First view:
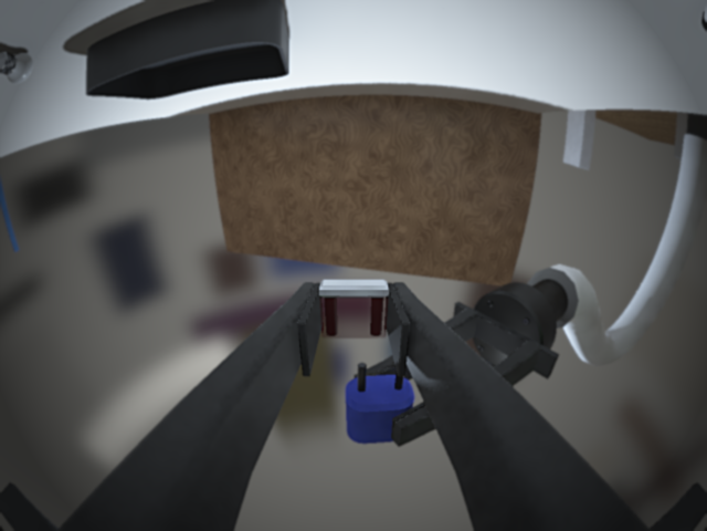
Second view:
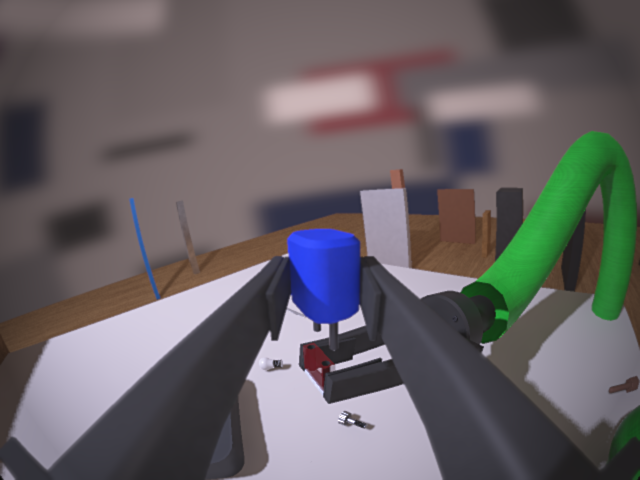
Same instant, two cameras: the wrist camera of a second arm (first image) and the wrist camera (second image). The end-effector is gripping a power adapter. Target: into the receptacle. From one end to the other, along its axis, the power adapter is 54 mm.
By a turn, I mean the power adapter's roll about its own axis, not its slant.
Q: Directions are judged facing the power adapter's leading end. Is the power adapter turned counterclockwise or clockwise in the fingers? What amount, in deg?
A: clockwise, 25.8 degrees
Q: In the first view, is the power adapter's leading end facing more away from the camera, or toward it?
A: toward
